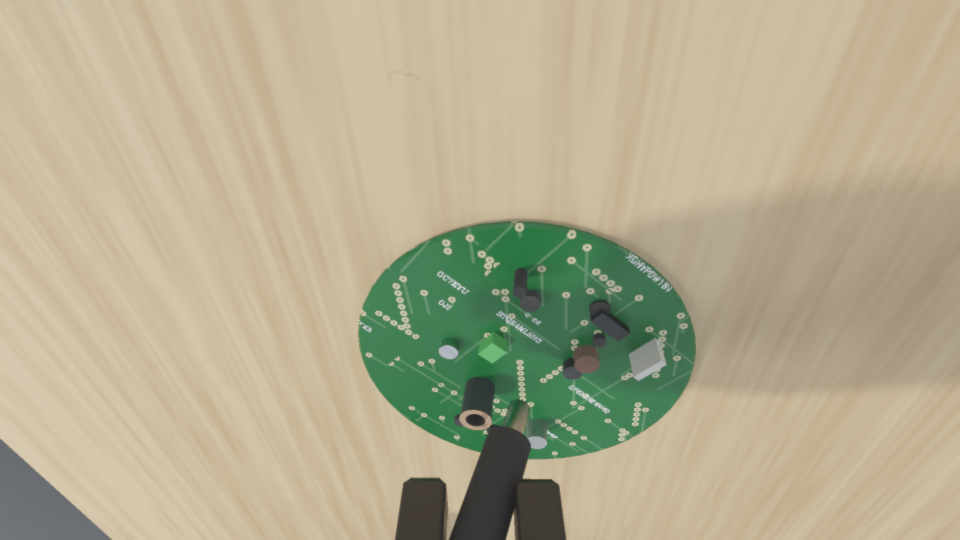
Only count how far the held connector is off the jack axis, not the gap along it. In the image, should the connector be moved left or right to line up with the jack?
Left

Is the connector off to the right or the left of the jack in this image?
The right

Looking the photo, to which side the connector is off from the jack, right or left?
Right

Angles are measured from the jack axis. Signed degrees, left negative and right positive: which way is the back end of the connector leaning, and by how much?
-12°

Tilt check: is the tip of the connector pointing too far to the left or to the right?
right

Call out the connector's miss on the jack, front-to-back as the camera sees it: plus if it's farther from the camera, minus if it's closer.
-15.3 mm

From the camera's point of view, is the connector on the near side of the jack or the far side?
The near side.
